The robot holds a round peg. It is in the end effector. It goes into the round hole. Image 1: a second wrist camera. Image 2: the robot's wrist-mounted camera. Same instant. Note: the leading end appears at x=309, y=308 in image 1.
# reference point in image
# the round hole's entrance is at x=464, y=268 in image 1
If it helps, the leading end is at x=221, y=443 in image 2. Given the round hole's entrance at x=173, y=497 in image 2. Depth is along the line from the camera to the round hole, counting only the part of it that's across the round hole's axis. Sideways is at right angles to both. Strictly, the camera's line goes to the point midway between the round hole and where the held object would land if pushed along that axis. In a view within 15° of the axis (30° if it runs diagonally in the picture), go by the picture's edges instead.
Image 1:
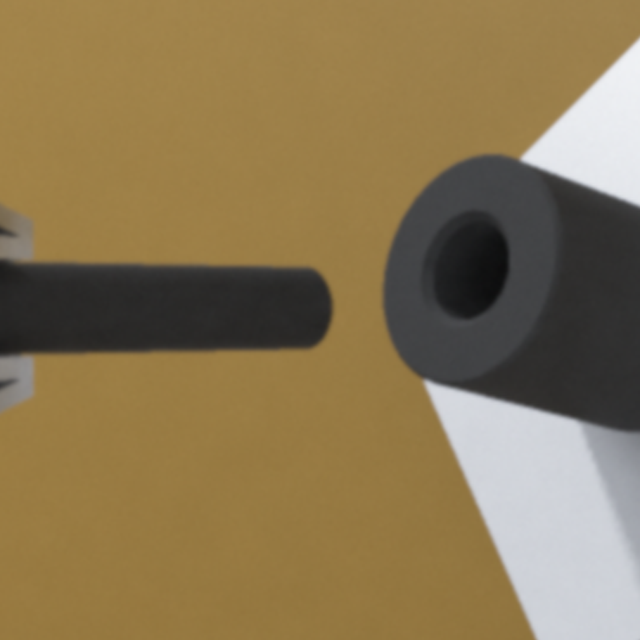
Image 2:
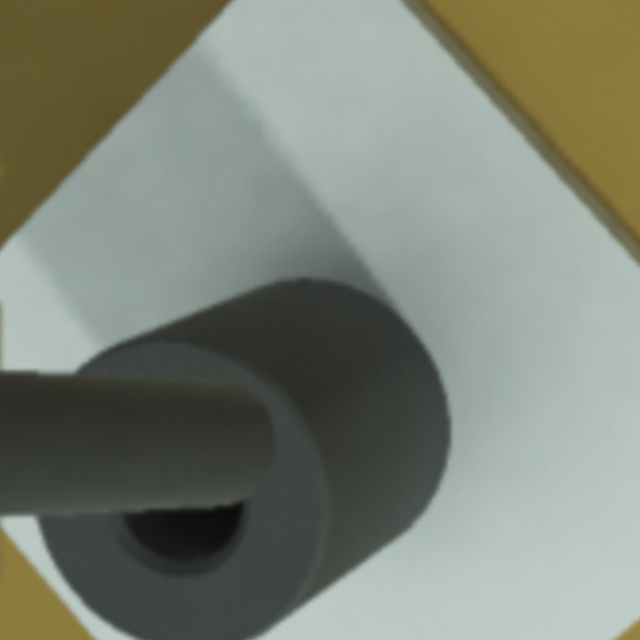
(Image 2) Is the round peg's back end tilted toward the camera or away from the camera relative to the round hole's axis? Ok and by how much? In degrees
Toward, 6 degrees
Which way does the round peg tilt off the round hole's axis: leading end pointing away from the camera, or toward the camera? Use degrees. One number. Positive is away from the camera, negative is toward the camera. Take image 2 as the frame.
6
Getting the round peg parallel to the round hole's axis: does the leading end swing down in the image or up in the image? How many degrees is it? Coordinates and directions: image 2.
Up, 10 degrees
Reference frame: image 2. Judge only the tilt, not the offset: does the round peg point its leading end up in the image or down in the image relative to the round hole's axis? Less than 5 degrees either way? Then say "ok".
Down
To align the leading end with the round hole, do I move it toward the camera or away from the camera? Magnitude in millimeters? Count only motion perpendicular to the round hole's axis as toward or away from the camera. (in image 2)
Away, 10 mm
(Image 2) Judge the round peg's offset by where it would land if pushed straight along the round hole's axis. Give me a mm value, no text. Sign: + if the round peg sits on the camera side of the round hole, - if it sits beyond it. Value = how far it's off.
10
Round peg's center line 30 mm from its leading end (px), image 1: x=17, y=308
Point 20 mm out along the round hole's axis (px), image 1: x=295, y=215
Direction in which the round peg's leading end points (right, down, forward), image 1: [0.84, 0.00, 0.55]
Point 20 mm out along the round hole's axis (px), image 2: x=33, y=574
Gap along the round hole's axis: 10 mm
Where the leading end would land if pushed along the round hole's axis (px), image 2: x=283, y=410
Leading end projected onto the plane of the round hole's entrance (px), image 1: x=390, y=330
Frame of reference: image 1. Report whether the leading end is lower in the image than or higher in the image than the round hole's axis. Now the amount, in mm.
Lower, 7 mm
